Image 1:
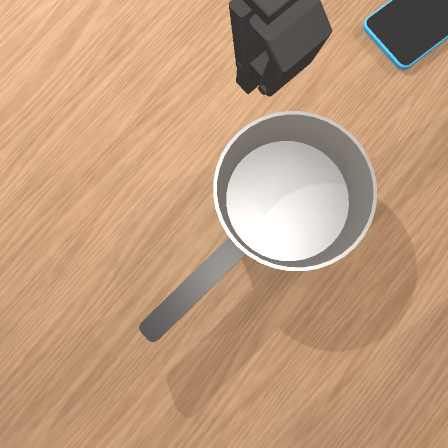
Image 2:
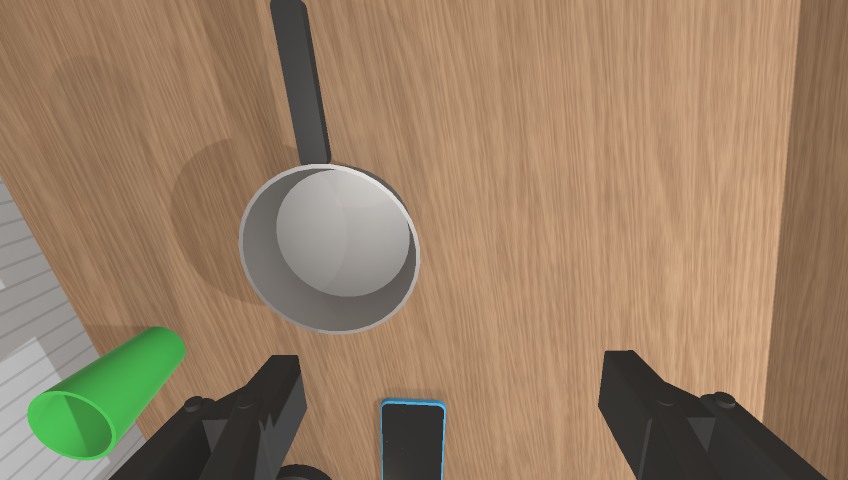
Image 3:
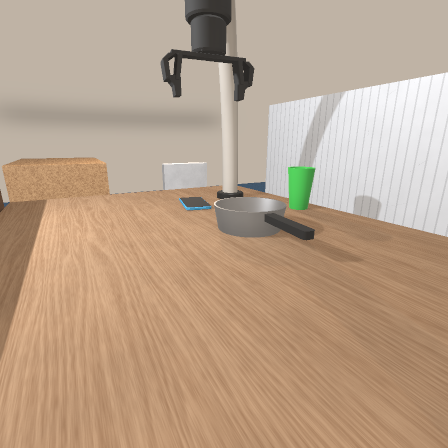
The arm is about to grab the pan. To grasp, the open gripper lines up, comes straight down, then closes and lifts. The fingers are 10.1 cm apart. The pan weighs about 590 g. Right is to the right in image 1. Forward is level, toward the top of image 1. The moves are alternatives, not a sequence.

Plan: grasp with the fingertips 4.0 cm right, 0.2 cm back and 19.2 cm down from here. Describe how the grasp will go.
The fingers miss it, and close on air.

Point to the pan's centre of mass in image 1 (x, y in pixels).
(284, 201)

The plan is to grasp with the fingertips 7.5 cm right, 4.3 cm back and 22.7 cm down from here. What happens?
A finger hits the pan on the way in.

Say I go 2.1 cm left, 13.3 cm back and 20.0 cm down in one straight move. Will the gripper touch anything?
No.

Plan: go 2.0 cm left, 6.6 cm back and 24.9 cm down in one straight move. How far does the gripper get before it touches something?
About 20.5 cm

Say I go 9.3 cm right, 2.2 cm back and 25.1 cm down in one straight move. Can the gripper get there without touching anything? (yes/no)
no
